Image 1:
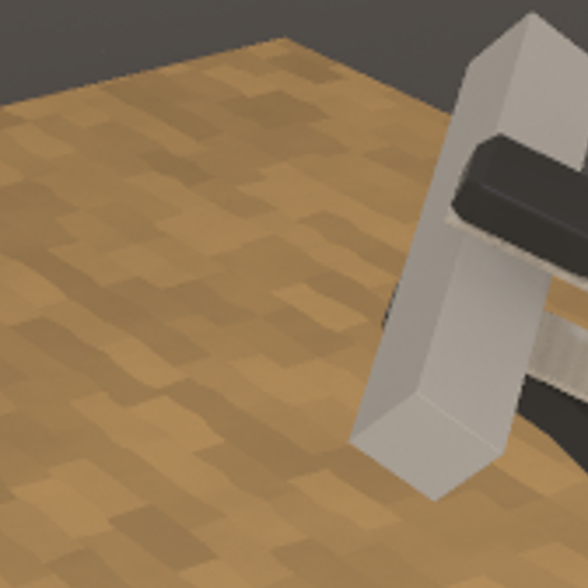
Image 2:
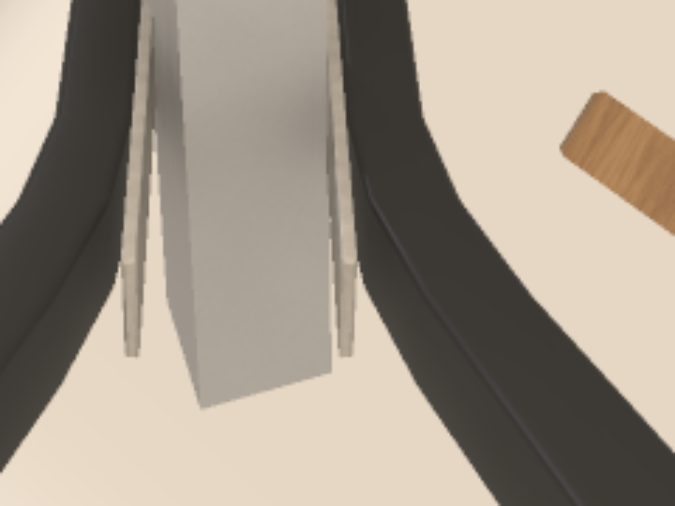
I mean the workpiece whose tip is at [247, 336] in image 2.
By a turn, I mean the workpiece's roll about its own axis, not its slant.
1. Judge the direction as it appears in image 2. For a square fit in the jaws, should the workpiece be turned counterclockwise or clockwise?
clockwise

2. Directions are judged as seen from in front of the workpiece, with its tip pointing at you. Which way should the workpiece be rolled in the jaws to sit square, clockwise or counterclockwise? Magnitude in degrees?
counterclockwise, 16°

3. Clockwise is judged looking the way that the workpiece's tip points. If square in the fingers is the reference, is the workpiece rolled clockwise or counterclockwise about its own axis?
counterclockwise

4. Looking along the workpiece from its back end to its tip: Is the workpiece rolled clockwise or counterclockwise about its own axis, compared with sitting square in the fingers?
counterclockwise
